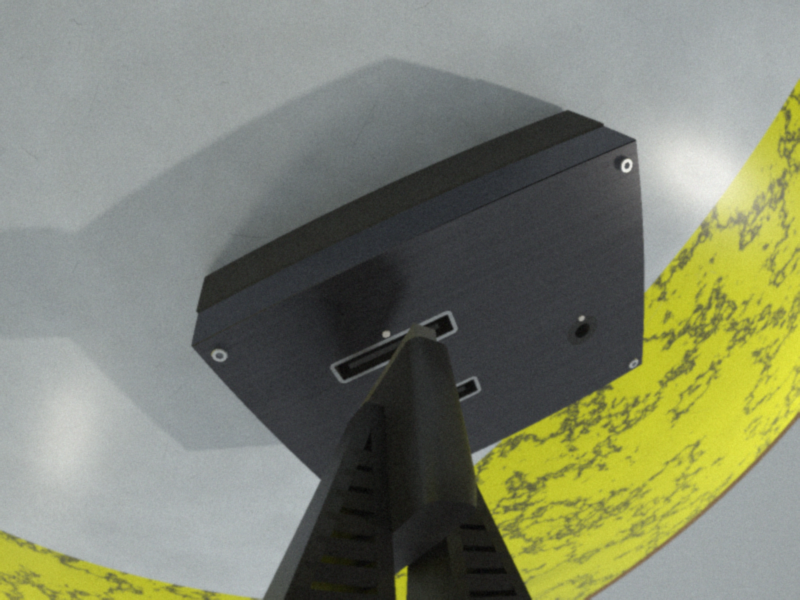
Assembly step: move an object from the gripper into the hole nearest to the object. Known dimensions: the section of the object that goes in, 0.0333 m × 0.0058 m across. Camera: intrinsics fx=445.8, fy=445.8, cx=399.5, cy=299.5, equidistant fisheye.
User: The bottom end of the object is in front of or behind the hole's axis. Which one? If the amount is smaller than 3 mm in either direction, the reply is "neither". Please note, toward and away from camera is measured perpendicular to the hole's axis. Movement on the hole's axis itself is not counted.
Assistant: neither

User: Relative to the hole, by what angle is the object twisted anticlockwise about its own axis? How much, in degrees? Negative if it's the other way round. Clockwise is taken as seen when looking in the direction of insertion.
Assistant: 42

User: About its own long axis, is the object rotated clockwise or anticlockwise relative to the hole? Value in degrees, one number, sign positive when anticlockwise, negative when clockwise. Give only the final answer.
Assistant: 42

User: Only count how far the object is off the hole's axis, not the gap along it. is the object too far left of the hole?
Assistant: yes

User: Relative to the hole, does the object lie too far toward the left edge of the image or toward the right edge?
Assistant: It lies too far toward the left edge.

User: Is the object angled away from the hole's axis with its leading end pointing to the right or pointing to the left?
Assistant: right

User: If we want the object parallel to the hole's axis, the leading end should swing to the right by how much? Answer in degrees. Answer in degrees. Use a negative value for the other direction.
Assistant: -10
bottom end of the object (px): [393, 372]
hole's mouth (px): [394, 348]
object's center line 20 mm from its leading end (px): [398, 434]
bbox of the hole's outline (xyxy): [333, 313, 454, 380]
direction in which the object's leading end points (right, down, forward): [-0.07, -0.57, 0.82]
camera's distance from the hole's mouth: 12.1 cm
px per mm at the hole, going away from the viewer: 2.8
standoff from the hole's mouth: 9 mm
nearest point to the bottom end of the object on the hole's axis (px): [402, 369]
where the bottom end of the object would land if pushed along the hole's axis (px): [386, 351]
